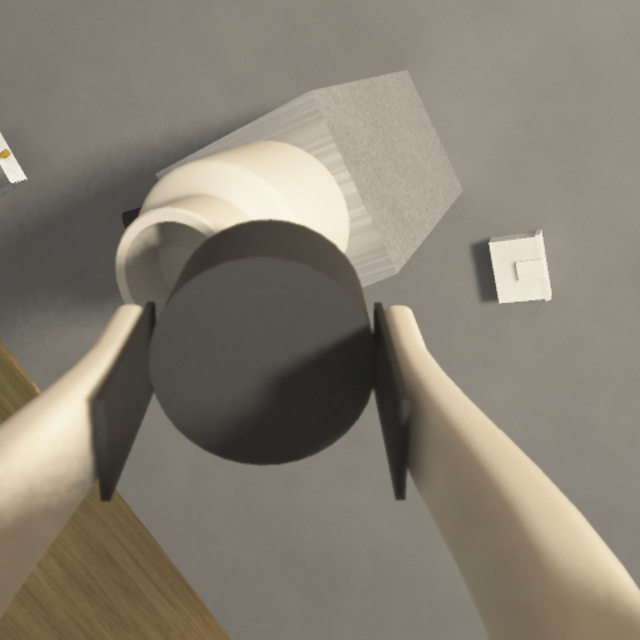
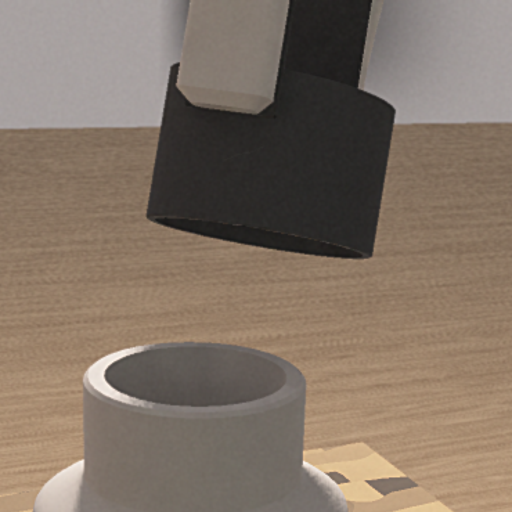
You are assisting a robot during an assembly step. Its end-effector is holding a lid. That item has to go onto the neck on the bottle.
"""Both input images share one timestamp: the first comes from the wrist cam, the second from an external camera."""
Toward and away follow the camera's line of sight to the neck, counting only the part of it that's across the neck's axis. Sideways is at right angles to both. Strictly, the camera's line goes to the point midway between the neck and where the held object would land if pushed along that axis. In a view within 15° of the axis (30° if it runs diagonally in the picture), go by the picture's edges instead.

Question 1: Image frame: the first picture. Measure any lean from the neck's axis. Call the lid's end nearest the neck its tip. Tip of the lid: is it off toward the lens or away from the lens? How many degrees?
Away from the lens, 16°
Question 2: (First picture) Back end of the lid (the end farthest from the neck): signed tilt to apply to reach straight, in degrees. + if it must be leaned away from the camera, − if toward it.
16°
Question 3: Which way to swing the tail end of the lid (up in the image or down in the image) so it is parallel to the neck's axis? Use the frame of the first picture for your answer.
Up
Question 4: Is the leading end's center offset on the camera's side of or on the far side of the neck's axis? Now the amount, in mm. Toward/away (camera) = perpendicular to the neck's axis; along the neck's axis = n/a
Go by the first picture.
23 mm to the camera's side
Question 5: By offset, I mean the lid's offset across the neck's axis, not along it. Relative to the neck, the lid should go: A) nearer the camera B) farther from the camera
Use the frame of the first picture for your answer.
B
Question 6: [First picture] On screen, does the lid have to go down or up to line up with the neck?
Up
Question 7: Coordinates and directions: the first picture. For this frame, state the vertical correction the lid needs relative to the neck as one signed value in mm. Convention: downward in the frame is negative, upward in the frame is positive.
+17 mm
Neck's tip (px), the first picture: (176, 278)
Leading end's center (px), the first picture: (269, 311)
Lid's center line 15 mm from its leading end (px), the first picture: (265, 341)
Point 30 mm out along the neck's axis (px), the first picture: (97, 326)
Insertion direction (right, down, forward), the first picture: [0.33, -0.26, 0.91]
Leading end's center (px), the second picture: (260, 238)
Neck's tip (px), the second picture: (196, 374)
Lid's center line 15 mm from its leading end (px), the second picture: (274, 149)
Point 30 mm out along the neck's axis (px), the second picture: (200, 178)
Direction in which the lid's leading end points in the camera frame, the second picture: [-0.16, 0.99, -0.02]
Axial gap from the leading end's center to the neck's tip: 15 mm
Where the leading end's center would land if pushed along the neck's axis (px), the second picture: (257, 322)
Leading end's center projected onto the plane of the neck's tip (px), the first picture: (295, 288)
